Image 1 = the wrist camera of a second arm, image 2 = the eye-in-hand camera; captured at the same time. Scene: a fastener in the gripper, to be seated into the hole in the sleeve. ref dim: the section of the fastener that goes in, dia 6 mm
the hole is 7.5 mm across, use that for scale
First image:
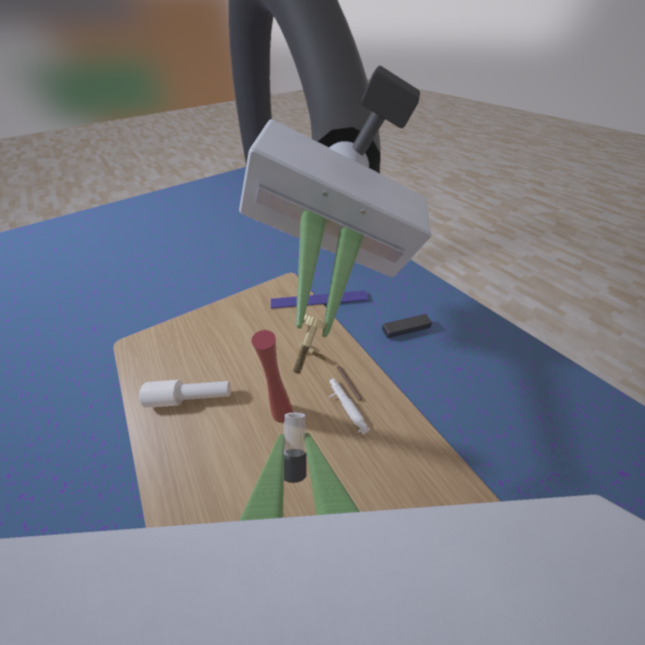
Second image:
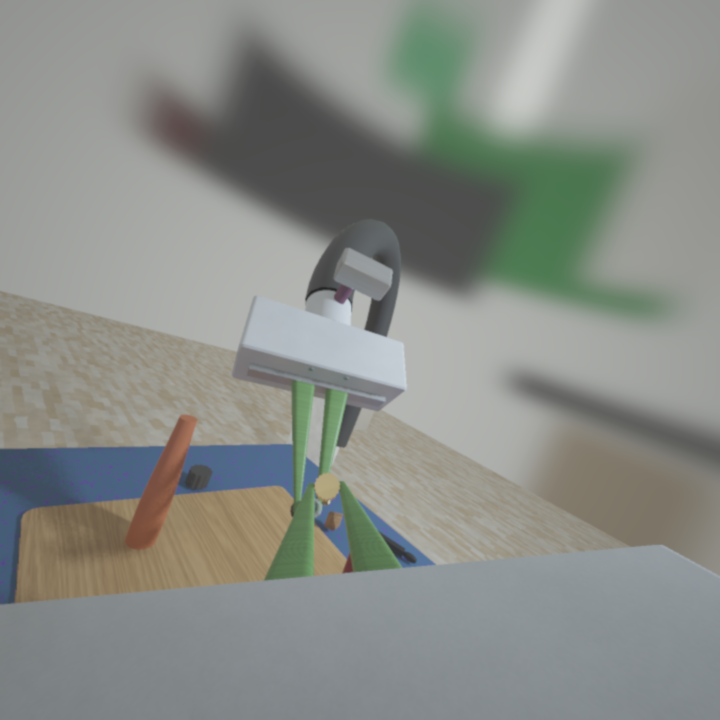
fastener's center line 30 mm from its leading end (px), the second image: (326, 489)
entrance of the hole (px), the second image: (313, 508)
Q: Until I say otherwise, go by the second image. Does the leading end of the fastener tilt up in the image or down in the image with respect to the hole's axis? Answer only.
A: down
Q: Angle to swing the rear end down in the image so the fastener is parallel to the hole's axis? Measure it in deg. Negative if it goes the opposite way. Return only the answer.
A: +11.3
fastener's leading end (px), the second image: (325, 500)
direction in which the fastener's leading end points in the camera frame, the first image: [-0.34, 0.94, 0.02]
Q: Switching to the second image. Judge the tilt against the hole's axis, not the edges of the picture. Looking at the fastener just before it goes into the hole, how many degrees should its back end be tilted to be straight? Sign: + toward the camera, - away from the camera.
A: -16.5°
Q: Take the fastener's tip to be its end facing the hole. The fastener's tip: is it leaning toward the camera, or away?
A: away
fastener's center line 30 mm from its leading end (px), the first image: (312, 329)
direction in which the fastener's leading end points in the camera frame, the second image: [-0.09, 0.59, 0.80]
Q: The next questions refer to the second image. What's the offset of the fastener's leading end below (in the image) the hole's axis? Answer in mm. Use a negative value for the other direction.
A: -3
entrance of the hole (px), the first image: (295, 415)
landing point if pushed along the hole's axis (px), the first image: (295, 416)
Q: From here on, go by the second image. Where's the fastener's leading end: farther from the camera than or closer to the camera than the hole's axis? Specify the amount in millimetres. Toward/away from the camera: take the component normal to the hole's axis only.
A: farther, 1 mm
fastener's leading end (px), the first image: (296, 373)
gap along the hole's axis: 27 mm
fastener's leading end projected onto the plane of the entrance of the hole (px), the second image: (313, 503)
